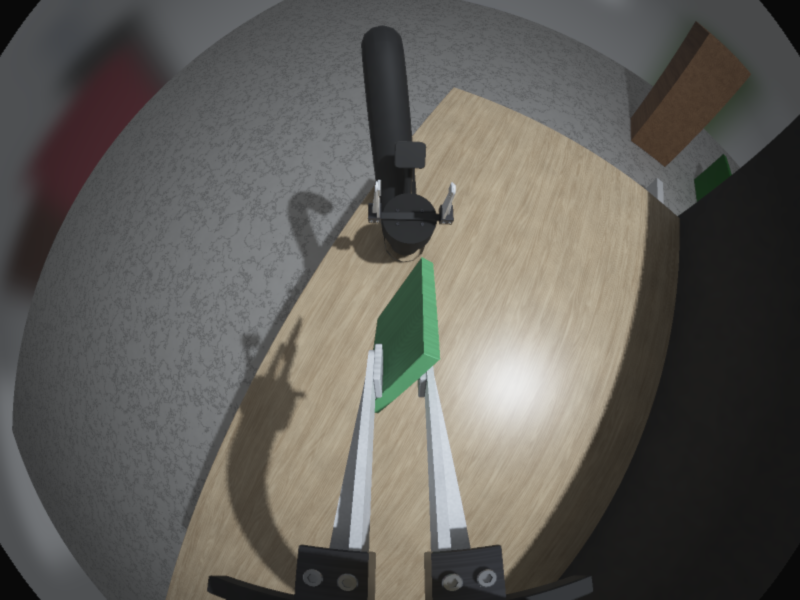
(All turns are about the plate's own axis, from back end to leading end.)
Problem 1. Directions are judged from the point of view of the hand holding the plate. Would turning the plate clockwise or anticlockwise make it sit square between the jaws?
Anticlockwise
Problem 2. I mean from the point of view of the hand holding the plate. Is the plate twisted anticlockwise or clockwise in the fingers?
Clockwise
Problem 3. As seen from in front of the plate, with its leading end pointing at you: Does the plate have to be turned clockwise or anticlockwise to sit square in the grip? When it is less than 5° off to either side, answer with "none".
Clockwise
